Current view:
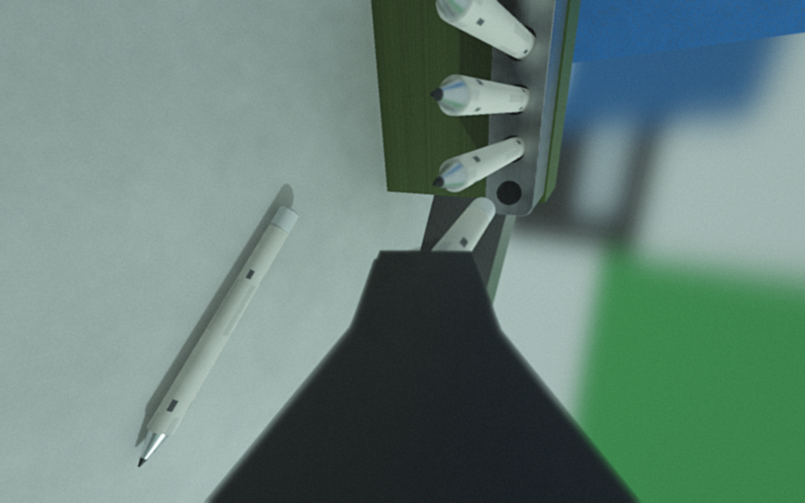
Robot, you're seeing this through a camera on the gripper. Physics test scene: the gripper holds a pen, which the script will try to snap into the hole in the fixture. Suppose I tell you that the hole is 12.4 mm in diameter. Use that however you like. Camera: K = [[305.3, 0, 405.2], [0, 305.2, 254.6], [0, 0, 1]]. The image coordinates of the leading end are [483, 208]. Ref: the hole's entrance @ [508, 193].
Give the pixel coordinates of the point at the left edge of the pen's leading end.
[473, 207]
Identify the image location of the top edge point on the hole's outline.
[510, 180]
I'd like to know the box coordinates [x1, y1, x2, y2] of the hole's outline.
[496, 180, 521, 205]
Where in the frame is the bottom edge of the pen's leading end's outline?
[482, 217]
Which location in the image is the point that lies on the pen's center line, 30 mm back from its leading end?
[459, 240]
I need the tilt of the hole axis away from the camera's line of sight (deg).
18.2°
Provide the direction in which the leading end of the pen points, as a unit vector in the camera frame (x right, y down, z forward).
[0.44, -0.46, 0.77]
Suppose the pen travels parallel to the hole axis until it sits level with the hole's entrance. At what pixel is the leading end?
[509, 187]
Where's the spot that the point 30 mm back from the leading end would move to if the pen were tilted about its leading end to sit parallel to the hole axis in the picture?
[453, 232]
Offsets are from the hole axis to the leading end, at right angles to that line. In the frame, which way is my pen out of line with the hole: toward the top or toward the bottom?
top
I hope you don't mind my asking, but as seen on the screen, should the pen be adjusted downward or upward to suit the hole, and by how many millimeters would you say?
Downward, 3 mm
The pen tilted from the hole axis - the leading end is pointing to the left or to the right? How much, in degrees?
left, 4.4°
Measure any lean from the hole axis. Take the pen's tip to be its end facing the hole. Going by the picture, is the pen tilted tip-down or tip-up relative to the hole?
tip-up
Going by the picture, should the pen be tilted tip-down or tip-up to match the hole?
tip-down
